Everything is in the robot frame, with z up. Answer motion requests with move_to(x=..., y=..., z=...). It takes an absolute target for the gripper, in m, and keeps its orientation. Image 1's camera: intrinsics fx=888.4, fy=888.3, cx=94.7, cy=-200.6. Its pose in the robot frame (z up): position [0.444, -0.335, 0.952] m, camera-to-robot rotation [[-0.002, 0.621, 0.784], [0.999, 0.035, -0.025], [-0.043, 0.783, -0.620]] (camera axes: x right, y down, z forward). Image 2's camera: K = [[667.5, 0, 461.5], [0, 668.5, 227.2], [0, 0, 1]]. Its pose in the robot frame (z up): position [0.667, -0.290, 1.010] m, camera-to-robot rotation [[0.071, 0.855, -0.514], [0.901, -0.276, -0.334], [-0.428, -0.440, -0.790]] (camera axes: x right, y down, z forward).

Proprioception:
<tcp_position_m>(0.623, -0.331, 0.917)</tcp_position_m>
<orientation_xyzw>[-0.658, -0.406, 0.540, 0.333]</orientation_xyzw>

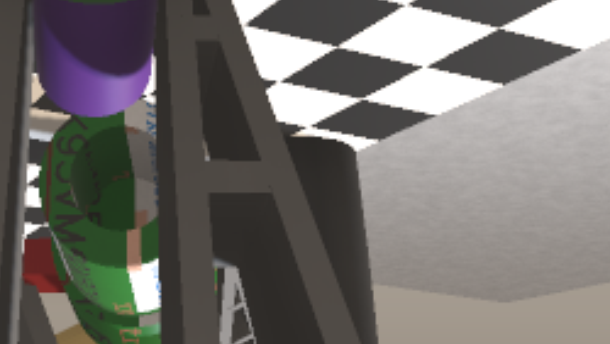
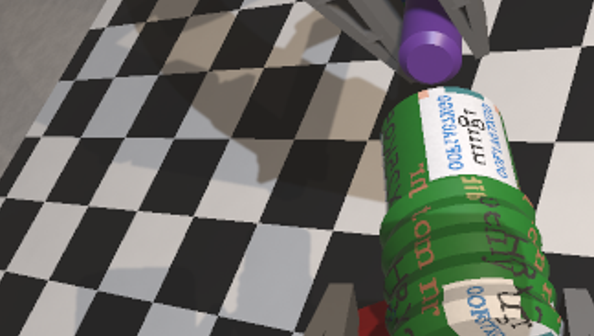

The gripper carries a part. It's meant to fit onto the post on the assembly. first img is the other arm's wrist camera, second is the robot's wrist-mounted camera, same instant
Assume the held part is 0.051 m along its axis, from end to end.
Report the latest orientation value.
[-0.658, -0.406, 0.540, 0.333]

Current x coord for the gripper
0.623
